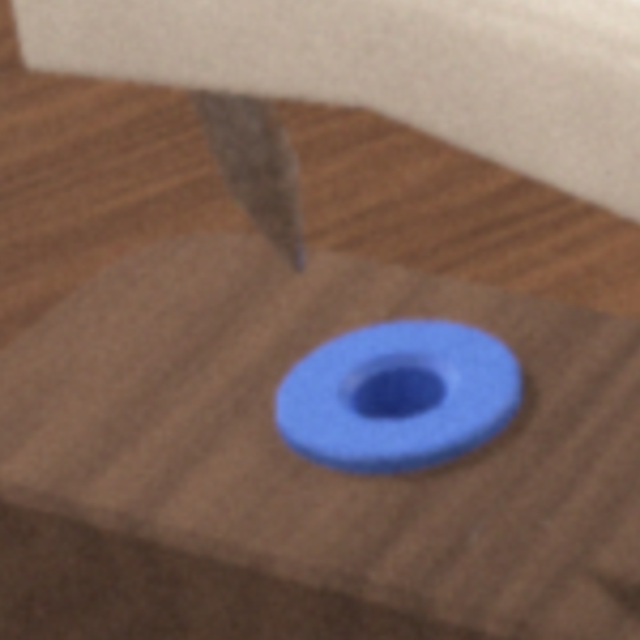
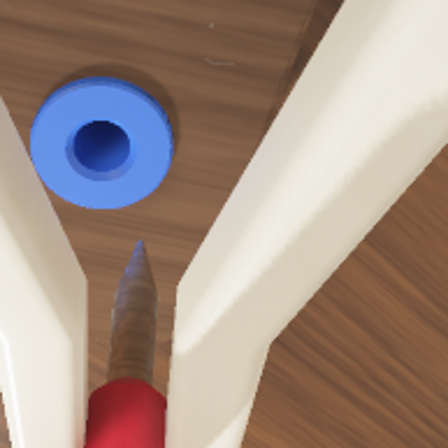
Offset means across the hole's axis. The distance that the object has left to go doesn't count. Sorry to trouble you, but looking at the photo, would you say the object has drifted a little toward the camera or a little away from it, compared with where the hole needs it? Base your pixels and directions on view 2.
away
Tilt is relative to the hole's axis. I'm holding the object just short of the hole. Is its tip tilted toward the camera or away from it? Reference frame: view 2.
Toward the camera.
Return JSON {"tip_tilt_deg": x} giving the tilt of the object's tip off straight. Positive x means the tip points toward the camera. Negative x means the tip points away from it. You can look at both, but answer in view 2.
{"tip_tilt_deg": 14}
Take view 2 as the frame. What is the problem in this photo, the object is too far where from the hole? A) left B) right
B
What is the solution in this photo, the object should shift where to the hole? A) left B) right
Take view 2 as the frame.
A
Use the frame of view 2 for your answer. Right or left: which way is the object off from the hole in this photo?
It's off to the right.
